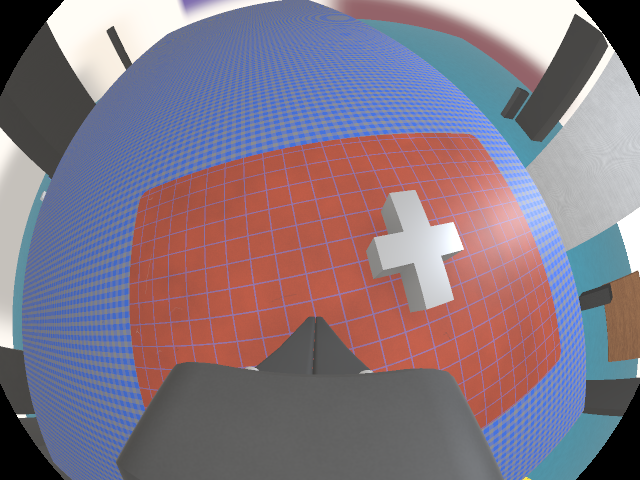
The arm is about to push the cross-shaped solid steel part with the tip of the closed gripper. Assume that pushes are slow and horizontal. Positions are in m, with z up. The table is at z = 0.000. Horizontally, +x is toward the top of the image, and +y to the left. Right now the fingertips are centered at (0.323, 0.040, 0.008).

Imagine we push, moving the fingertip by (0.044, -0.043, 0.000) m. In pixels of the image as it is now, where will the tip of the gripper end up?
(384, 244)

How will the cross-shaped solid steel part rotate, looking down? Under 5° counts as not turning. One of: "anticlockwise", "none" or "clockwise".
clockwise

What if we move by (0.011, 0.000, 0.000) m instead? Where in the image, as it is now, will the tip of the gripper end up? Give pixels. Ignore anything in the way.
(315, 300)

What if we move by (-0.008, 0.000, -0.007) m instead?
(315, 333)
